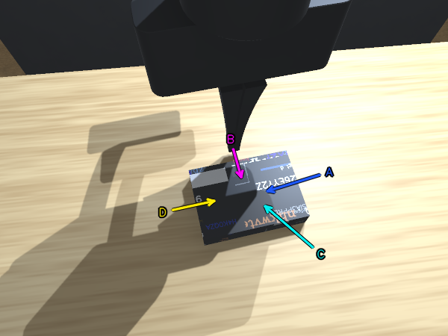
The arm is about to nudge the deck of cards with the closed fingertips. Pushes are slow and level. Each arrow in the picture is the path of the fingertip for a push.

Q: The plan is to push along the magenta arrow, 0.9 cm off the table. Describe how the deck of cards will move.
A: It slides along with almost no turn.
